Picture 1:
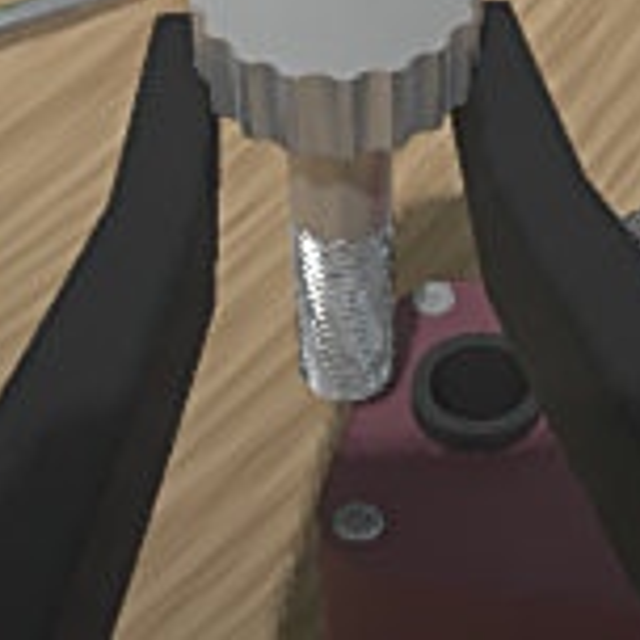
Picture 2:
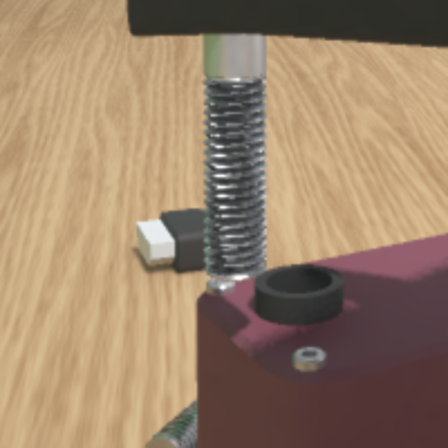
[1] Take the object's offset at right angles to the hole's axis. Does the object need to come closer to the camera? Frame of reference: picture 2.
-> No.
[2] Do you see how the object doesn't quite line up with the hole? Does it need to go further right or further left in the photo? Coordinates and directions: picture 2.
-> It needs to go further right.
